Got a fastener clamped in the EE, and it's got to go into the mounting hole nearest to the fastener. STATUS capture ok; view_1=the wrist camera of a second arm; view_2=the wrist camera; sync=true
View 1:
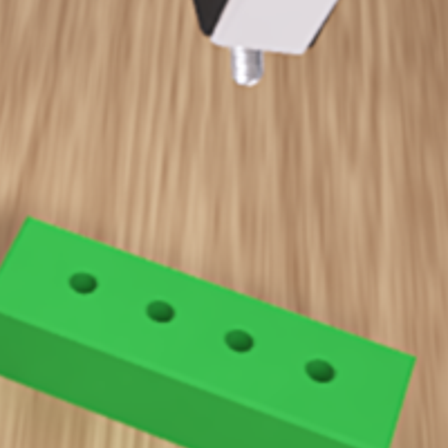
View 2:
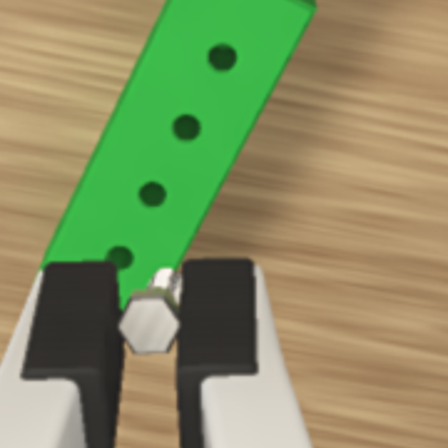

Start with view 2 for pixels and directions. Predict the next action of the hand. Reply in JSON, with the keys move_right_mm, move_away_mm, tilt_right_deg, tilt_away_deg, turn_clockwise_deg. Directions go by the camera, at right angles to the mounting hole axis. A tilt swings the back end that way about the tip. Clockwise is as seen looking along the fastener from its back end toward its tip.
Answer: {"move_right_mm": -0.1, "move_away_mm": -2.3, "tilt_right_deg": 4, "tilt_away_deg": 15, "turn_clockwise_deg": 0}
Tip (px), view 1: (247, 73)
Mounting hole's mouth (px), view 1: (160, 310)
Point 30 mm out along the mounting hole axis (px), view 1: (192, 206)
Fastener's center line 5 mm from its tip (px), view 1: (246, 51)
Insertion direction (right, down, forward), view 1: [-0.04, 0.58, 0.81]
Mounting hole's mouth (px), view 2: (187, 128)
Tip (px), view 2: (167, 284)
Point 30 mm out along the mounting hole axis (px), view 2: (179, 188)
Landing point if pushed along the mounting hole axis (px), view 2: (186, 139)
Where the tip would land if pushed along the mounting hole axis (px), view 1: (172, 310)
